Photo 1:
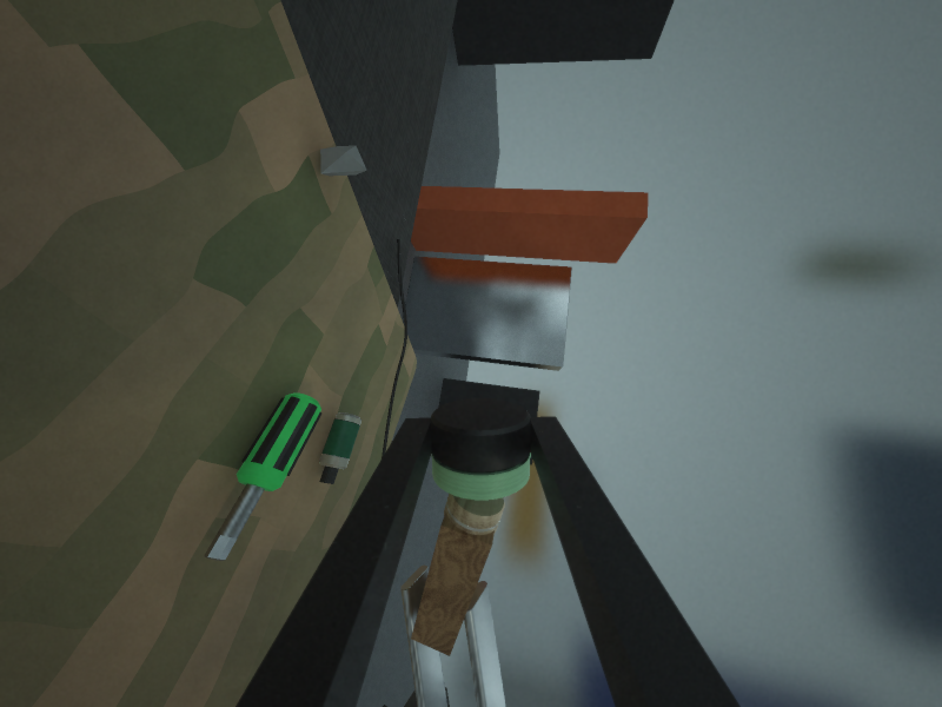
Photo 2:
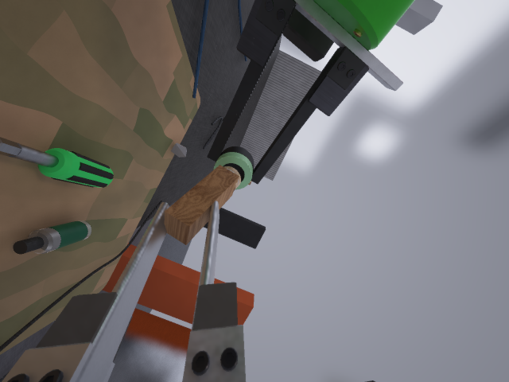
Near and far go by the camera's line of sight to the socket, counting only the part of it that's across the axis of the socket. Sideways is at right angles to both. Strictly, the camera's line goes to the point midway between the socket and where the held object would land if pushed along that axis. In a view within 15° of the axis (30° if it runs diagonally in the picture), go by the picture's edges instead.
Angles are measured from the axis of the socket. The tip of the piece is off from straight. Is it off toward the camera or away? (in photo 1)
toward

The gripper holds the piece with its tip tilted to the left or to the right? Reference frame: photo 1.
The tip is tilted to the right.

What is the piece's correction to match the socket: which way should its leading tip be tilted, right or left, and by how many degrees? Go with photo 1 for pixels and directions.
Left, 15.5 degrees

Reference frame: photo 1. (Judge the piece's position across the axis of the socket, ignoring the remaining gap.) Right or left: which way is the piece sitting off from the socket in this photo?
left

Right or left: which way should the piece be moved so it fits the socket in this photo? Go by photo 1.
right

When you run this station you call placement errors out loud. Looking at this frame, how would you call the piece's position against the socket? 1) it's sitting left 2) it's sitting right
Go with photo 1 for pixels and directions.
1

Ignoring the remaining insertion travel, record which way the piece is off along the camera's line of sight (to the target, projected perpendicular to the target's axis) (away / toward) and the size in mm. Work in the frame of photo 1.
Toward, 2.2 mm

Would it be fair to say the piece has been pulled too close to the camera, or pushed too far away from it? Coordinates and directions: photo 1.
pulled

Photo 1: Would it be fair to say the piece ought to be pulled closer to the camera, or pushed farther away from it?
pushed
